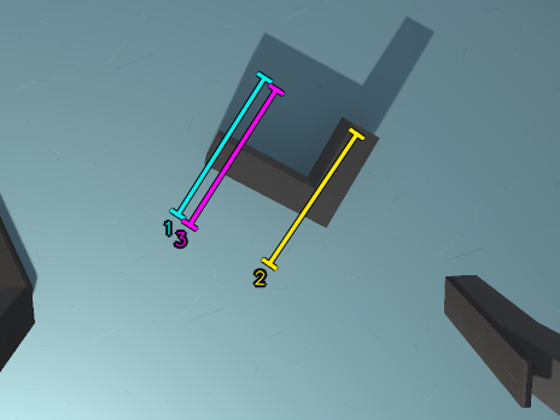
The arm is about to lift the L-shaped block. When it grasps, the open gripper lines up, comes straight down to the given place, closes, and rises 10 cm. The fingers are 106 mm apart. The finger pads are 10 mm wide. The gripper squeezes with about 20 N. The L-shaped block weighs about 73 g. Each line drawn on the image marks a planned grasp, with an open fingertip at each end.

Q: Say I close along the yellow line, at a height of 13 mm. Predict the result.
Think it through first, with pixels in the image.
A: Open fingertips: [269, 263] and [356, 134]
Way in: a finger hits the L-shaped block at [358, 132].
Answer: A finger hits the L-shaped block on the way in.
